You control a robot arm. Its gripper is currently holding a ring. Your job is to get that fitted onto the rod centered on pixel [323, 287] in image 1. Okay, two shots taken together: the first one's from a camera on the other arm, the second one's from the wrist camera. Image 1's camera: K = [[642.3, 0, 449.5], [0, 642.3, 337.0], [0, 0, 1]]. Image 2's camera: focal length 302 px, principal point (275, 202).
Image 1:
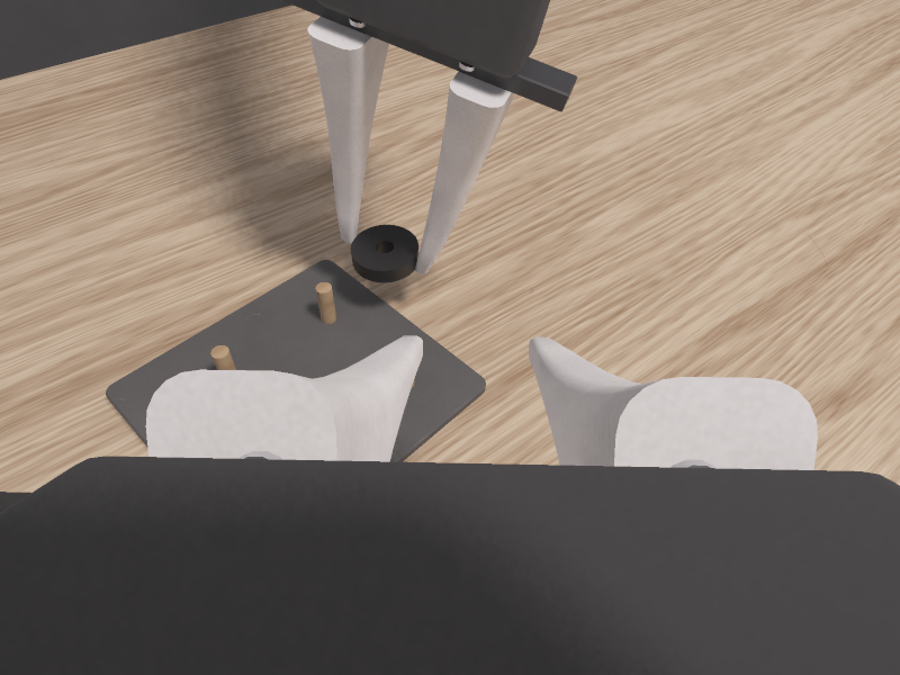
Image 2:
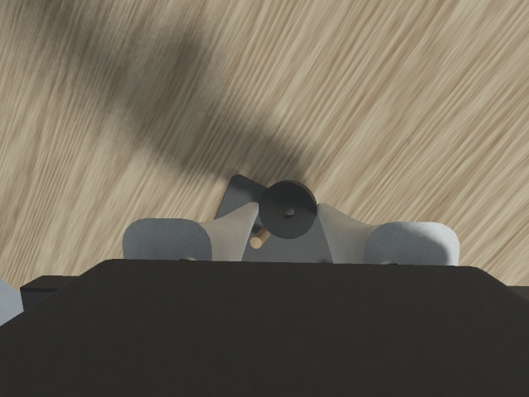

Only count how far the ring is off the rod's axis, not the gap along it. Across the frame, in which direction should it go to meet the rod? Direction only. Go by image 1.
left

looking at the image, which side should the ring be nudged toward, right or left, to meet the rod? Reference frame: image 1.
left

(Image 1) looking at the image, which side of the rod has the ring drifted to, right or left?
right

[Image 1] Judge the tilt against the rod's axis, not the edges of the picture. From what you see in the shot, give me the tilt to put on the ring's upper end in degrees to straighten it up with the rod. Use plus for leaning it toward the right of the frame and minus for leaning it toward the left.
2°

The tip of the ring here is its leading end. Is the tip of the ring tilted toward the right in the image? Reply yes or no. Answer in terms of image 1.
yes

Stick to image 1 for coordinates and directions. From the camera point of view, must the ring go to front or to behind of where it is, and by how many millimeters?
To front, 9 mm

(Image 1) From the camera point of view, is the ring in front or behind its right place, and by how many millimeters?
Behind, 9 mm
